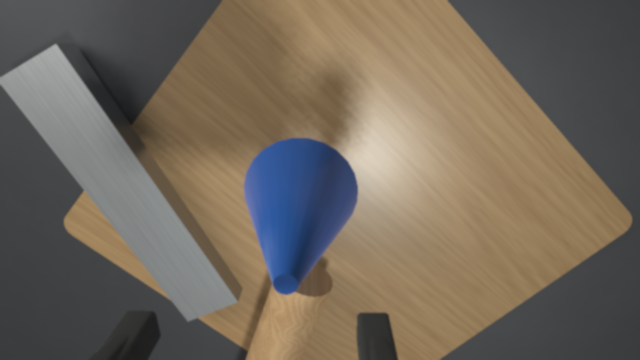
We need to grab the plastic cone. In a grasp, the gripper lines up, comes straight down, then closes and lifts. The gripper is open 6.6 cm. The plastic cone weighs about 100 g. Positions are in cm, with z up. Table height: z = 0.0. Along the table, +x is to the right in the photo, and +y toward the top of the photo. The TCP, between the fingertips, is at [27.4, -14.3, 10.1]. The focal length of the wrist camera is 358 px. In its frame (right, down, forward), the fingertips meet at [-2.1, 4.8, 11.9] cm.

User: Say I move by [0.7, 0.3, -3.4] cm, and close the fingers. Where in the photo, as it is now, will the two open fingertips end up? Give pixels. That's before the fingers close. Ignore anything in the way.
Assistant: [210, 258] and [367, 258]

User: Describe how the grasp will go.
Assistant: It's held firmly, and lifts cleanly.

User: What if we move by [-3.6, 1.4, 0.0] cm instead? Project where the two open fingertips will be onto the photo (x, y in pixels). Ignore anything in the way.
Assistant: [42, 288] and [246, 290]

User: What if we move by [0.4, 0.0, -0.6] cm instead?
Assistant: [178, 310] and [366, 312]
